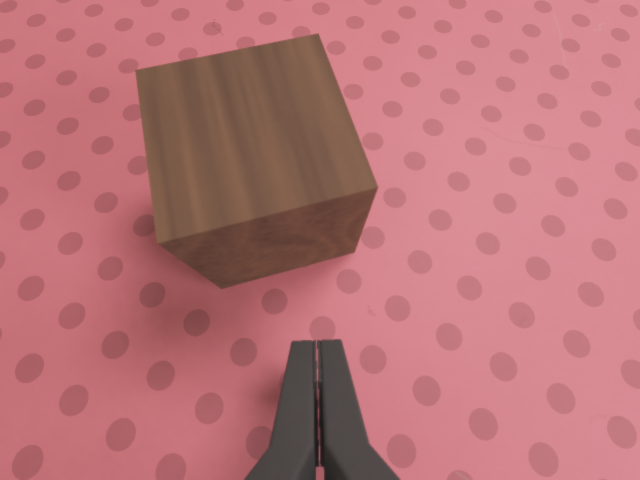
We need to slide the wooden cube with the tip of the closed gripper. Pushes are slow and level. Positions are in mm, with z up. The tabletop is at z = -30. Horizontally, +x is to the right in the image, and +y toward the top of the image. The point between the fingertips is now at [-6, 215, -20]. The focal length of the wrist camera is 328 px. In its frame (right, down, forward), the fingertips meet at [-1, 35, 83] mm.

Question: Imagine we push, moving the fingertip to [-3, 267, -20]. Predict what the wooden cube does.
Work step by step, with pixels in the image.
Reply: The push goes from [317, 379] to [325, 195].
In the image, it goes mostly up.
The center of mass is at [263, 177]. Projected to the push's height, it's at [269, 196].
The push's line passes right of the center of mass.
Pushing up, right of the center of mass, turns it counterclockwise.
Answer: It slides, and turns counterclockwise by about 40° (seen from above).
